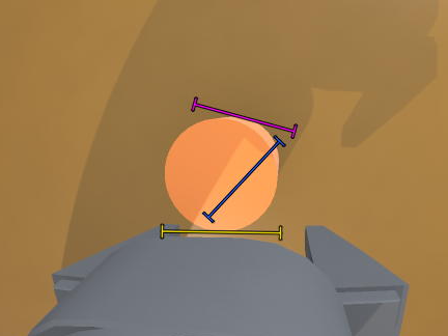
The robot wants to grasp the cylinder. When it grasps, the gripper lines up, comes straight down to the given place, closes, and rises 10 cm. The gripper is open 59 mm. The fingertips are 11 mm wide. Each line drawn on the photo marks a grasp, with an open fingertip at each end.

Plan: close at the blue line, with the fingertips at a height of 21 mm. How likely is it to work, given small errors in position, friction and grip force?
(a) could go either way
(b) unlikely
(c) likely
c
